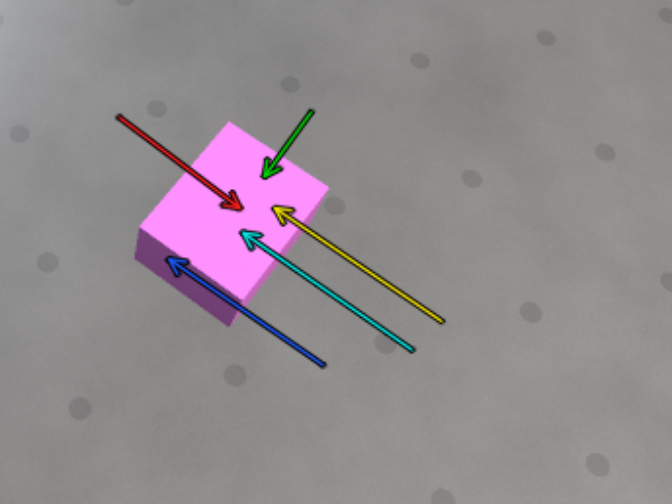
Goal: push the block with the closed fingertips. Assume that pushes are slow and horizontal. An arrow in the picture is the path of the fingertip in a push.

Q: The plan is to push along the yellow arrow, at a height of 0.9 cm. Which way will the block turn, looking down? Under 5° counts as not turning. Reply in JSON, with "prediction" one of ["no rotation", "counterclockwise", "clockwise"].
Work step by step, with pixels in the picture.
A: The push goes from [441, 321] to [274, 208].
In the picture, it goes mostly left.
The center of mass is at [229, 224]. Projected to the push's height, it's at [227, 228].
The push's line passes above the center of mass.
Pushing left, above the center of mass, turns it counterclockwise.
Answer: {"prediction": "counterclockwise"}
